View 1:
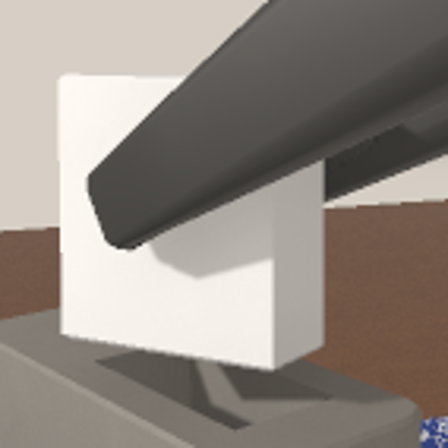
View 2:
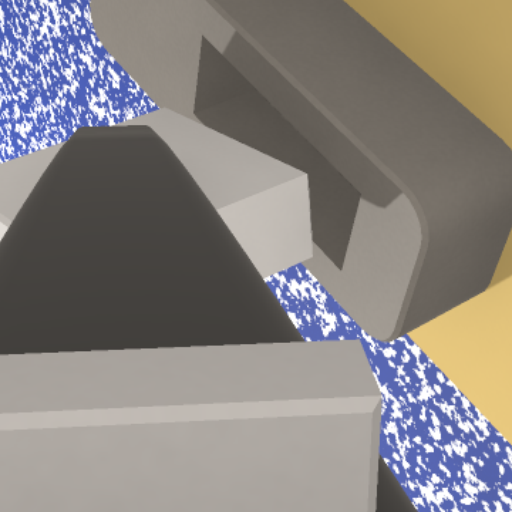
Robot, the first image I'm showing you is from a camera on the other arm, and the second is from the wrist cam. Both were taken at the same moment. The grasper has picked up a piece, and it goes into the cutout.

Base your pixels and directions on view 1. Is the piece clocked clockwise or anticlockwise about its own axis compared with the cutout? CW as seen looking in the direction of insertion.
Anticlockwise

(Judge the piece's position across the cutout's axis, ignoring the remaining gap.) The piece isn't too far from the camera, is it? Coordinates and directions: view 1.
No, it isn't.

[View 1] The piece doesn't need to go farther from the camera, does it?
Yes, it does.

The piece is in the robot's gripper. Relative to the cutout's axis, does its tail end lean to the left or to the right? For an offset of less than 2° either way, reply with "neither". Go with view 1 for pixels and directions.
Right

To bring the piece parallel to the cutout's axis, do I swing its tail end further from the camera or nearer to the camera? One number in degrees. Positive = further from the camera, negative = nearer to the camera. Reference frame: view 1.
-1

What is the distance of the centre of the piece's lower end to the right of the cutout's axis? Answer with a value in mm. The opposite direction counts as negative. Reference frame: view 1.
-2

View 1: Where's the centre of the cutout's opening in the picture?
(208, 378)

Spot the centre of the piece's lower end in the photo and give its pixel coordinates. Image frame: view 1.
(190, 343)

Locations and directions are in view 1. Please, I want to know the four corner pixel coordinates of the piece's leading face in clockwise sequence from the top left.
(69, 338), (122, 320), (316, 349), (271, 371)

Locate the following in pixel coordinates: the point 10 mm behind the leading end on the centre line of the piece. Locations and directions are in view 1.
(190, 276)

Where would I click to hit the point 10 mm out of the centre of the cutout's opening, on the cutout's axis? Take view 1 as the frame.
(204, 312)

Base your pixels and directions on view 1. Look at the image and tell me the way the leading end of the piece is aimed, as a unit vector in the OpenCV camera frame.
[-0.01, 1.00, 0.09]

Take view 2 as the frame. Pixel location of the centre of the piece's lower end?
(238, 176)

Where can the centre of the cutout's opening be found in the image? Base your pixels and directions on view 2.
(270, 150)

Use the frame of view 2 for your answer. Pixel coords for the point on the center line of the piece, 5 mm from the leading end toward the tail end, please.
(211, 186)

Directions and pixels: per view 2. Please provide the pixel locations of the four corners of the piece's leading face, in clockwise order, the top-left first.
(171, 111), (308, 175), (313, 249), (178, 177)

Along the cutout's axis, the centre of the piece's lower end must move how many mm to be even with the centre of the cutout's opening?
6 mm

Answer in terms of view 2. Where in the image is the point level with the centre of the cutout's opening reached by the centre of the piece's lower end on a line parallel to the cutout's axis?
(268, 163)

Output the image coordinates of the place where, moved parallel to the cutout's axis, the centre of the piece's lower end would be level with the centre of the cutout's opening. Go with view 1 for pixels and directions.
(193, 383)

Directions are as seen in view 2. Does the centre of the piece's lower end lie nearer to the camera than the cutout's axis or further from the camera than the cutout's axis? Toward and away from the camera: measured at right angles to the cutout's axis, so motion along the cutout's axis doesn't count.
Further

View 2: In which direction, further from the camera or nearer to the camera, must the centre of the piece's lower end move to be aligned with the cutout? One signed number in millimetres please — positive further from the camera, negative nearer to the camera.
-2
